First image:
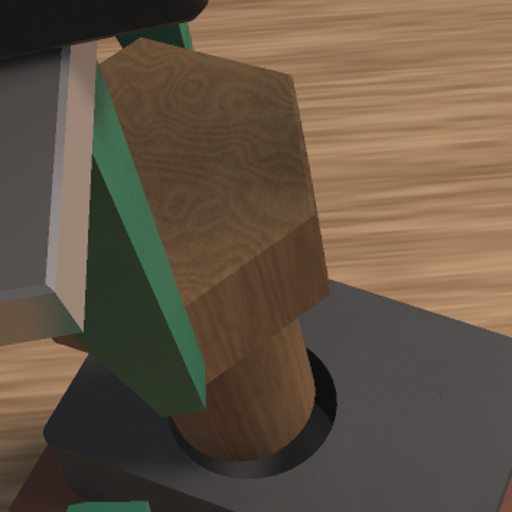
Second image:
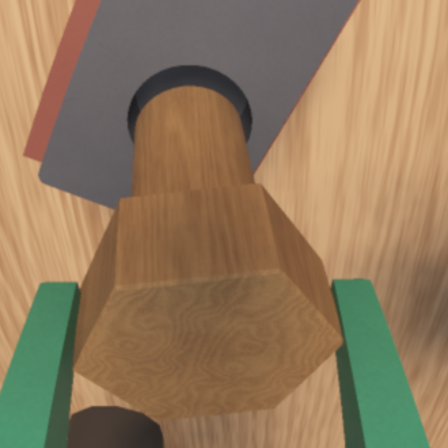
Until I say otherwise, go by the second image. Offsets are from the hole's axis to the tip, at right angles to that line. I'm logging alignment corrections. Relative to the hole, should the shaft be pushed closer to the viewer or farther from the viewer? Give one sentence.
It should be pushed closer to the viewer.
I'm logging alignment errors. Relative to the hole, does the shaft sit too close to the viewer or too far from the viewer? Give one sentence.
It sits too far from the viewer.
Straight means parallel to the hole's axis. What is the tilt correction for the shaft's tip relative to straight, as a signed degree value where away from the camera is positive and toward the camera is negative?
+4.9°
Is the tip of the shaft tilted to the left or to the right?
The tip is tilted to the left.
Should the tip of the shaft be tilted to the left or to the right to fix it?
The tip should be tilted to the right.
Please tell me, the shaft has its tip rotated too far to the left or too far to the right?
Too far to the left.
